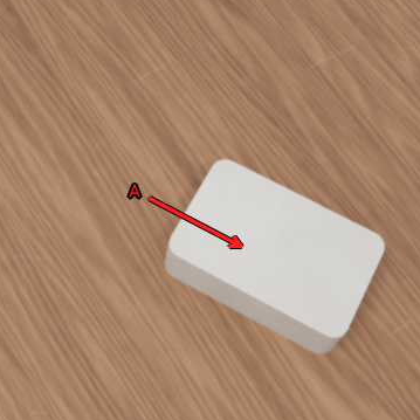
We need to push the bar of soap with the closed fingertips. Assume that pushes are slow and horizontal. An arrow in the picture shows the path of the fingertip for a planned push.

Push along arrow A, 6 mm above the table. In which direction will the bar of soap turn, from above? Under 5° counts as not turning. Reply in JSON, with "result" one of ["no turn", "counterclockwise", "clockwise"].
{"result": "no turn"}
